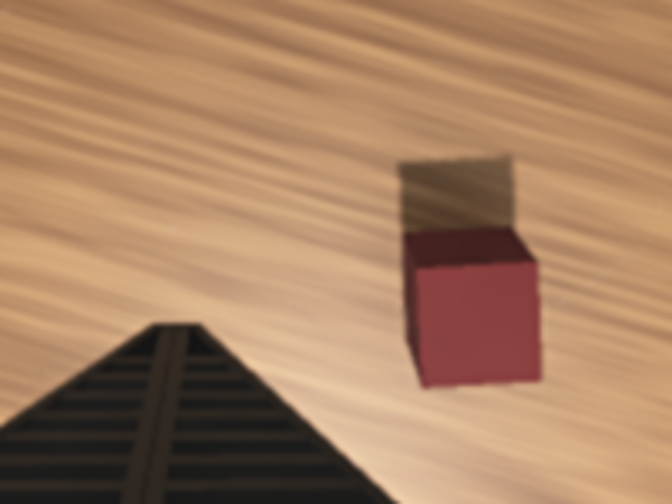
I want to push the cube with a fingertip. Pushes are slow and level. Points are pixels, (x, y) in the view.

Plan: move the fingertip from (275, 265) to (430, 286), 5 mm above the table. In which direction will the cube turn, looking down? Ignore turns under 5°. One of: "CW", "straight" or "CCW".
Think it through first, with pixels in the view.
In the view, it goes mostly right.
The center of mass is at (468, 303). Projected to the push's height, it's at (461, 290).
The push's line passes through the center of mass.
Pushing right, through the center of mass, slides it with almost no turn.
Answer: straight
